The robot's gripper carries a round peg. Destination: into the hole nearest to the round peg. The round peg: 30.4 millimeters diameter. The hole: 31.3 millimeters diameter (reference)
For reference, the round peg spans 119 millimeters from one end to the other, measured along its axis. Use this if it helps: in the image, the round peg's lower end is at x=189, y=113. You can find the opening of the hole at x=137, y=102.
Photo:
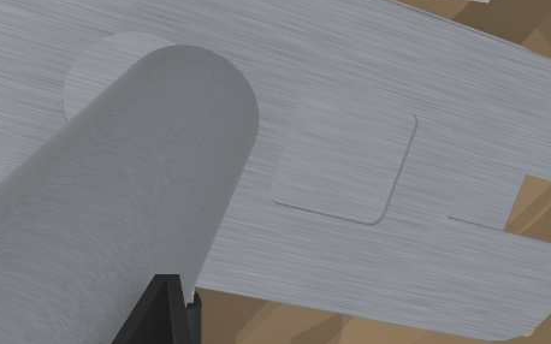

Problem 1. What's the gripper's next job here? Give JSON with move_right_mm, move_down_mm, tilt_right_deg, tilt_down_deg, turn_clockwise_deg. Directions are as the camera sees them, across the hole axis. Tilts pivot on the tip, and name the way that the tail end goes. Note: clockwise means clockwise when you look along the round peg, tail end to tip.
{"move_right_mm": -10.2, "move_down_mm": -0.3, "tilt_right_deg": 19, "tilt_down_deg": -1, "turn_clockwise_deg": 0}
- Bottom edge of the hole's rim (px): x=144, y=168
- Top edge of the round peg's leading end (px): x=184, y=52
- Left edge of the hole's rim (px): x=63, y=107
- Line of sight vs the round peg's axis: 21°
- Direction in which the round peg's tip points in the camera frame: [0.00, -0.38, 0.93]
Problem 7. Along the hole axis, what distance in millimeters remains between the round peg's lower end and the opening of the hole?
Can't tell exactly from nearly end-on: roughly 3 to 24 mm. A look from the side would help.
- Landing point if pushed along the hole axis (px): x=183, y=99
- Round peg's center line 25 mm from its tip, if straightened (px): x=206, y=146
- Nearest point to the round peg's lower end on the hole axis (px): x=140, y=115
